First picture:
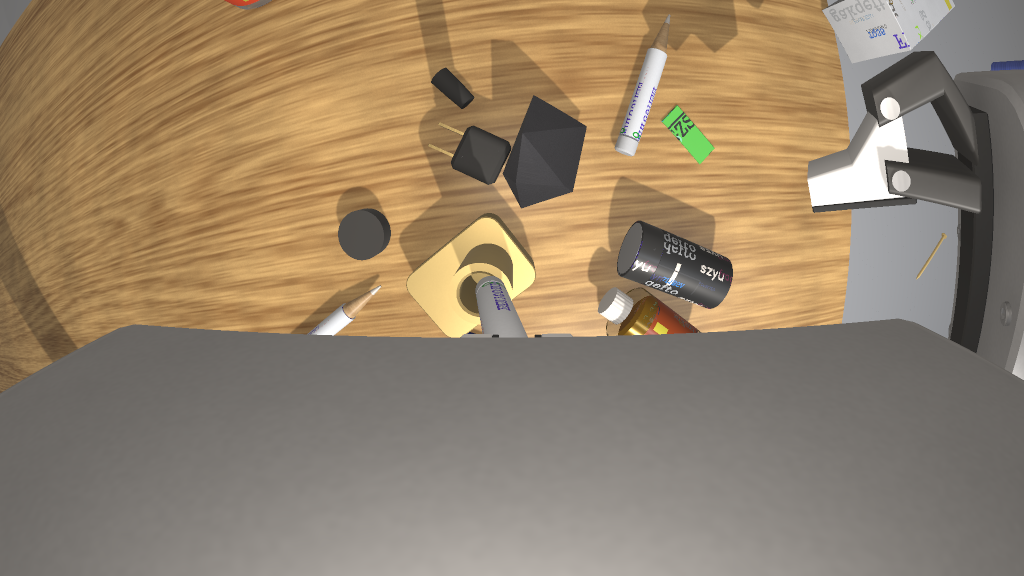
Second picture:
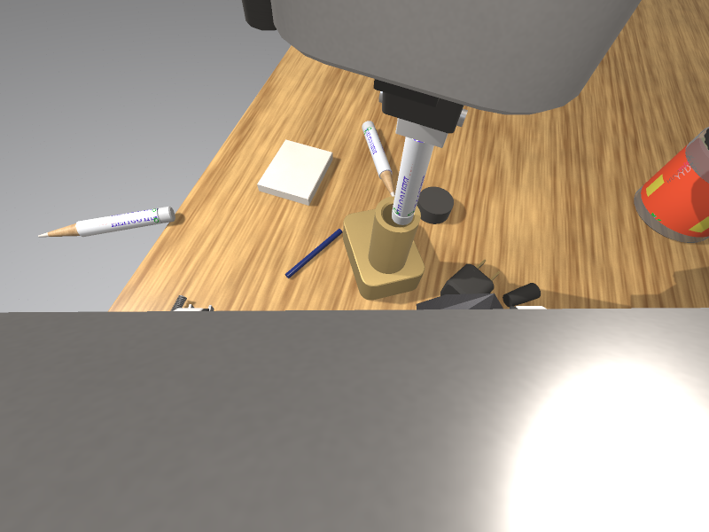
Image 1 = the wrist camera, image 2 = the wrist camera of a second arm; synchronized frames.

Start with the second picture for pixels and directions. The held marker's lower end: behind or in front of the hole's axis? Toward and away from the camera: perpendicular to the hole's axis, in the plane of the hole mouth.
in front
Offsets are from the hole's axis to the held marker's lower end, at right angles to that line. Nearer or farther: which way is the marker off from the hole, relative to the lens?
Nearer
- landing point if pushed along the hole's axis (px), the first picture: (490, 286)
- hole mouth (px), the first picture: (480, 294)
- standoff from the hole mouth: 4.3 mm
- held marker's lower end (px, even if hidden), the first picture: (490, 289)
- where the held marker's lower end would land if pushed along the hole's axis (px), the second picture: (400, 221)
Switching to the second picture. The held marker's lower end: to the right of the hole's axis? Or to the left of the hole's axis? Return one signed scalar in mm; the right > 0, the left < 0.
2.6
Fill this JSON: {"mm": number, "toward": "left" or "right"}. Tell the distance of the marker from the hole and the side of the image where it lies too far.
{"mm": 2.6, "toward": "right"}
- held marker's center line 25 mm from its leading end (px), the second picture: (408, 190)
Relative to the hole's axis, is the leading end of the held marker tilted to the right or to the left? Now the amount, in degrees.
right, 1°
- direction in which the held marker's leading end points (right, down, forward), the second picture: [0.00, 0.38, 0.92]
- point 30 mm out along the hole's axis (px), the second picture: (407, 176)
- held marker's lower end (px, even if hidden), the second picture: (402, 216)
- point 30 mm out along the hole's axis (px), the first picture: (472, 319)
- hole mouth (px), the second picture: (397, 213)
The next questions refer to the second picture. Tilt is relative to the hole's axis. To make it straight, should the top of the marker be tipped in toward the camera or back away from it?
It should be tipped 8 degrees back away from the camera.
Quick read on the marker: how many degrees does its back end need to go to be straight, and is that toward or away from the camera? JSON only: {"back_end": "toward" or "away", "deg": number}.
{"back_end": "away", "deg": 8}
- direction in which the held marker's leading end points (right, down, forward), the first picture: [-0.13, -0.27, 0.95]
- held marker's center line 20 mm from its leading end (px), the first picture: (495, 305)
